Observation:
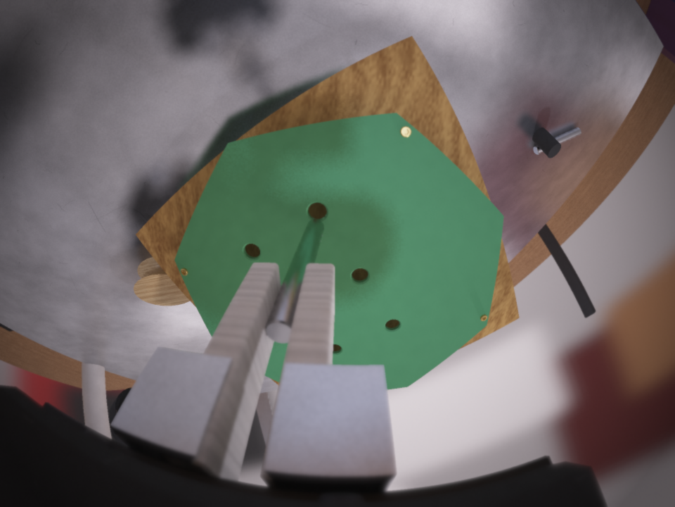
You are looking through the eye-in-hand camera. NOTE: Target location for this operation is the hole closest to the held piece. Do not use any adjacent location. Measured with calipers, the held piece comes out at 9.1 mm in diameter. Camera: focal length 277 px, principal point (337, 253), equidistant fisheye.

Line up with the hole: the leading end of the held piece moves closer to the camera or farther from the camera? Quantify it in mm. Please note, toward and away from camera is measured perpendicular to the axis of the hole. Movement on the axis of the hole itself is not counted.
5.2 mm closer

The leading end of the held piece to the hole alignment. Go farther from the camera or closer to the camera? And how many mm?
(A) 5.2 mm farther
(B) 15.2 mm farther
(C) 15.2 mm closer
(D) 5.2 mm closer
D

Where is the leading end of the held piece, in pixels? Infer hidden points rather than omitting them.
(315, 226)

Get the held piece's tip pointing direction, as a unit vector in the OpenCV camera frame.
[0.06, -0.46, 0.89]

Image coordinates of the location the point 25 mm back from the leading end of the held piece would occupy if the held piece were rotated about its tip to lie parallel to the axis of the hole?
(310, 248)

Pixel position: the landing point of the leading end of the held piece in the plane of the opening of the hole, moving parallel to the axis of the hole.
(317, 221)
